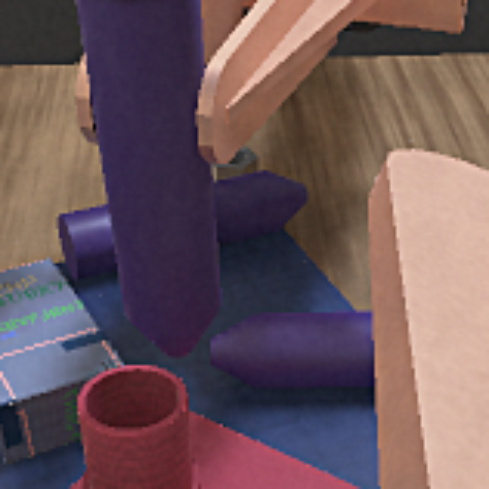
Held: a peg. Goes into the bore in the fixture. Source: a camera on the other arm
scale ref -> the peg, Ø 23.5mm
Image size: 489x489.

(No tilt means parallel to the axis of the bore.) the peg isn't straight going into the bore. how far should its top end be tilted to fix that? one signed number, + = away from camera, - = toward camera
+4°
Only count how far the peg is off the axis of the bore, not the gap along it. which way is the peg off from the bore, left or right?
right
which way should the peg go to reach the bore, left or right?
left
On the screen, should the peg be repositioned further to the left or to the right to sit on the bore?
It should be repositioned further to the left.
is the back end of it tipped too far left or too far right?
left
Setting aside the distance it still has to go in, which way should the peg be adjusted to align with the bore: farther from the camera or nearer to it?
Nearer
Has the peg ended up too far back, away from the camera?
Yes
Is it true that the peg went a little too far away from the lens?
Yes
